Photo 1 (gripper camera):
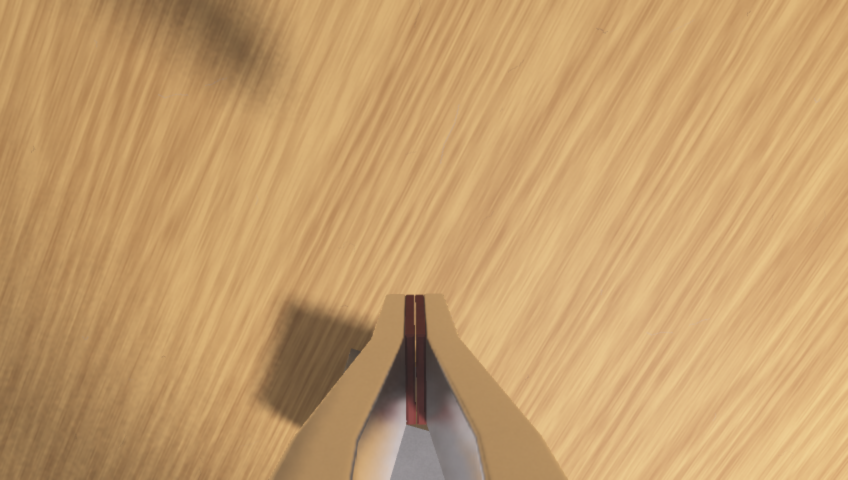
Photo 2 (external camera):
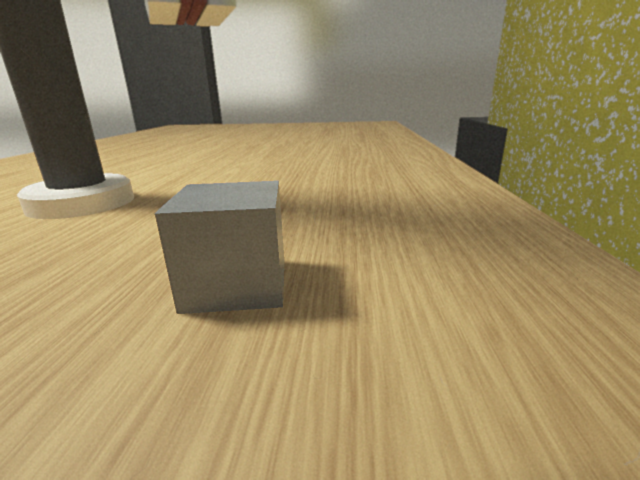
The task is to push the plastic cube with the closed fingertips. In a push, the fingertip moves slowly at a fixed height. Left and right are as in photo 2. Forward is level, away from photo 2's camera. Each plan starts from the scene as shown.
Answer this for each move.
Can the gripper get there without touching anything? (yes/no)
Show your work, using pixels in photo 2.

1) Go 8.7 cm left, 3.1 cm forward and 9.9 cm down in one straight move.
Path of the gripper's tip: [189, 15] to [36, 335]
Height above the table: 10.9 cm to 1.0 cm
Nothing is in the way.
Answer: yes

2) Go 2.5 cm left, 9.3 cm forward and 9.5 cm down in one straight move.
Path of the gripper's tip: [189, 15] to [230, 253]
Height above the table: 10.9 cm to 1.4 cm
After 8.5 cm, a finger hits the plastic cube at [218, 204].
Answer: no

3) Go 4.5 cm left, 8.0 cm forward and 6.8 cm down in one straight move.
Path of the gripper's tip: [189, 15] to [176, 215]
Height above the table: 10.9 cm to 4.1 cm
After 10.1 cm, a finger hits the plastic cube at [177, 198].
Answer: no
